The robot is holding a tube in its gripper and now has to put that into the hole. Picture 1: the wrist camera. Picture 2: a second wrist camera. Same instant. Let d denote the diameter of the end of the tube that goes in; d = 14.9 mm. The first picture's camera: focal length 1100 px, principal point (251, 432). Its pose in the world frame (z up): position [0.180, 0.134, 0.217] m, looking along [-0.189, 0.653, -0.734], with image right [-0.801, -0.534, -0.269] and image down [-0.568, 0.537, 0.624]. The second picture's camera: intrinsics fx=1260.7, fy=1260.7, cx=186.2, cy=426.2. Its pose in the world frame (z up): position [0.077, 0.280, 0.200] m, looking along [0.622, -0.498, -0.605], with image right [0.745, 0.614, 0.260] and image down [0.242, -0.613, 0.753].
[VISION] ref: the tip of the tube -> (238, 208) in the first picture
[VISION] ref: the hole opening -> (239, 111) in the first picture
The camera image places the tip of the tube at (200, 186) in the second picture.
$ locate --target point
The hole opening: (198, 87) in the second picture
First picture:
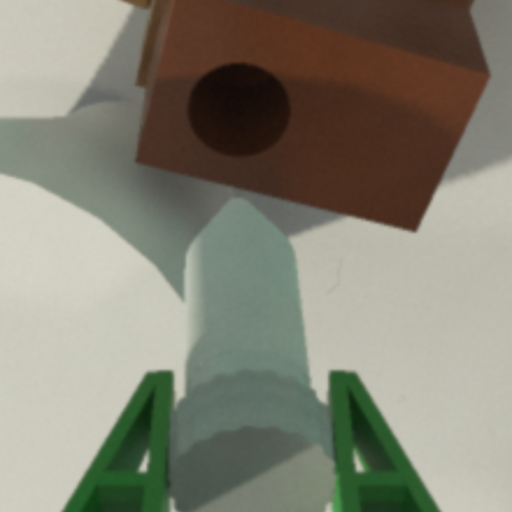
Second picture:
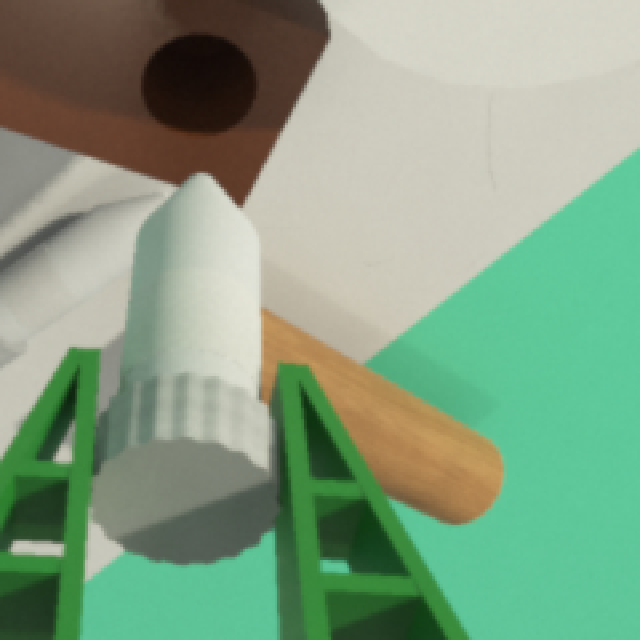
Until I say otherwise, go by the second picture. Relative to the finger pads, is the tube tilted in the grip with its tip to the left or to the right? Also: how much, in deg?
Right, 2°
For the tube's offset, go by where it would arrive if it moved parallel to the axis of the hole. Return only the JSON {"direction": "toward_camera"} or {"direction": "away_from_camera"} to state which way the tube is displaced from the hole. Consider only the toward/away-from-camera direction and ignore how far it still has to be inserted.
{"direction": "toward_camera"}
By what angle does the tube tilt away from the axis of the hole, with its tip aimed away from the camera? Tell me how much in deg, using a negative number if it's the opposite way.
0
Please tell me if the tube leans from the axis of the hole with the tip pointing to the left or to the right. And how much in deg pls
Right, 2°
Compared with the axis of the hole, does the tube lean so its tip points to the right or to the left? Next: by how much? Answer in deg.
Right, 2°
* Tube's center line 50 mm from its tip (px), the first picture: (251, 463)
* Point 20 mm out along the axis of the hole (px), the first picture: (237, 180)
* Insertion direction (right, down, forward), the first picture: [0.00, -0.71, 0.71]
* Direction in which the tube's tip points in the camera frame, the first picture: [-0.04, -0.71, 0.71]
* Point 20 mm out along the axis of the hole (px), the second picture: (200, 166)
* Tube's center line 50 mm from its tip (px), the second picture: (185, 478)
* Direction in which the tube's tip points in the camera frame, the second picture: [0.04, -0.70, 0.71]
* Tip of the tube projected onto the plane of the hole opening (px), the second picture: (199, 80)
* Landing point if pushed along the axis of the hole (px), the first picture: (239, 117)
